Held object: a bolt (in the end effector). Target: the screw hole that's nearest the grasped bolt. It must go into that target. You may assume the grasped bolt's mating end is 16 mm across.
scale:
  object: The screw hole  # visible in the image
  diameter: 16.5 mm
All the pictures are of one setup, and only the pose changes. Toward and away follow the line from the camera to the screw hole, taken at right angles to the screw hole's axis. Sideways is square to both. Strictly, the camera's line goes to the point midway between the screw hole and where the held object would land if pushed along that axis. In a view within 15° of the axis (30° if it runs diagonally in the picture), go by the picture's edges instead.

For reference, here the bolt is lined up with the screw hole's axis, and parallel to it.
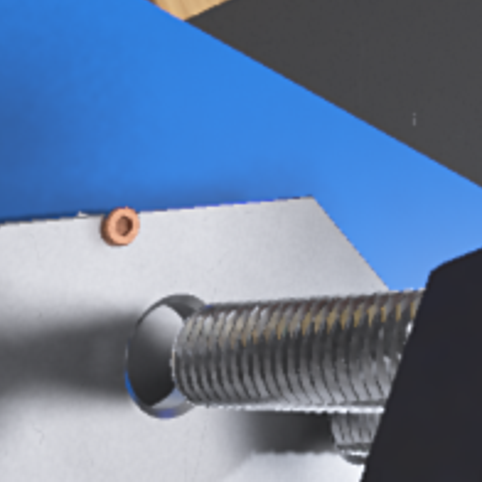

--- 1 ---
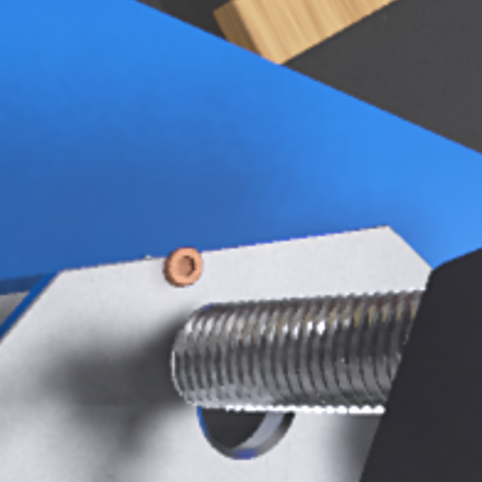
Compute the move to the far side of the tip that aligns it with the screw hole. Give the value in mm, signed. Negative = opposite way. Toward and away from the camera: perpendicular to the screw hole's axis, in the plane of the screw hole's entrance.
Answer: 8.4
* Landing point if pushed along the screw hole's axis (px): (205, 354)

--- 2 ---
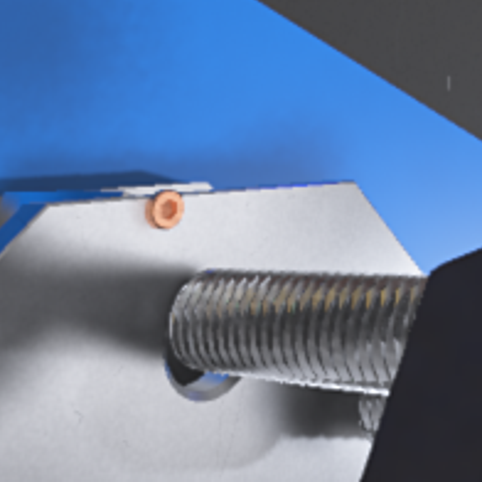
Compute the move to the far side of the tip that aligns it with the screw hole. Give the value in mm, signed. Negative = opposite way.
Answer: 4.1
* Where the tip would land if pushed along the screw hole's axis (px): (197, 317)

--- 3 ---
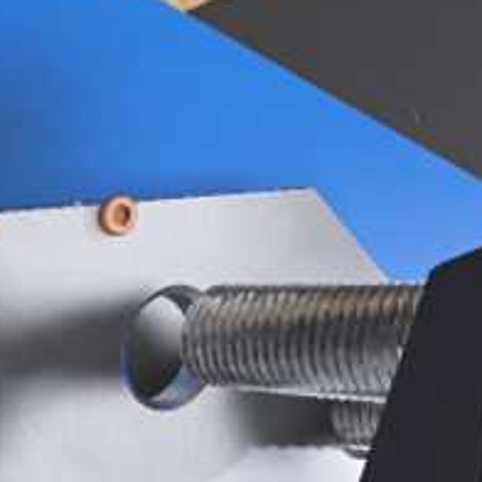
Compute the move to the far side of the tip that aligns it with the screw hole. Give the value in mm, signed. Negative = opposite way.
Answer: -3.8
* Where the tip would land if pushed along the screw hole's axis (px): (194, 334)

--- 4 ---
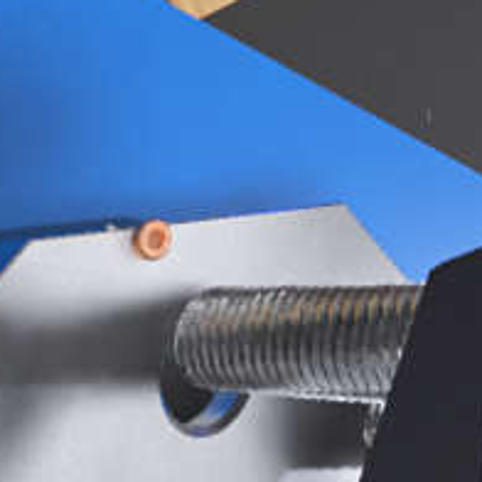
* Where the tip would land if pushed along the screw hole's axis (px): (211, 336)
